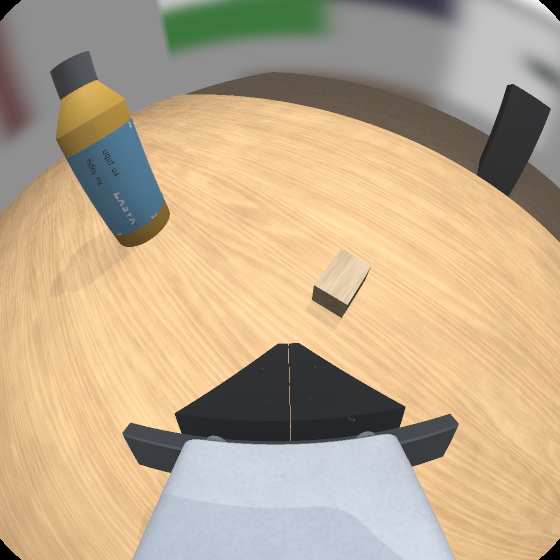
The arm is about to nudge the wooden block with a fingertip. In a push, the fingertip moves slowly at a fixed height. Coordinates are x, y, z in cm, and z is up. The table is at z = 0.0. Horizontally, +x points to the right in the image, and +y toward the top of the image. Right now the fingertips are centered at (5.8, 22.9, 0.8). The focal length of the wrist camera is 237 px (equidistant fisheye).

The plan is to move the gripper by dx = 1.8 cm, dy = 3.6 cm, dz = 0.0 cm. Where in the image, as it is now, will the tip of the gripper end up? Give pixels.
(320, 290)

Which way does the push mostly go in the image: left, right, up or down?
up

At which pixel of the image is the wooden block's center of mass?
(341, 282)

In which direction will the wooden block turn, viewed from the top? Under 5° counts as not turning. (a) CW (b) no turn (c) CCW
a

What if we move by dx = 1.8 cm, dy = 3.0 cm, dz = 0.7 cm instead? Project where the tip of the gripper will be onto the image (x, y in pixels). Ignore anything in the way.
(322, 293)
